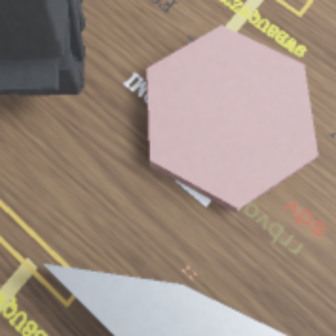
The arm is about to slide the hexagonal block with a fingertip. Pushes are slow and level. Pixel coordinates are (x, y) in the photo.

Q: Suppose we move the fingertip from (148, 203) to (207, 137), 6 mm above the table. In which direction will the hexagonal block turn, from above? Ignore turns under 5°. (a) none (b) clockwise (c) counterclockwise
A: a
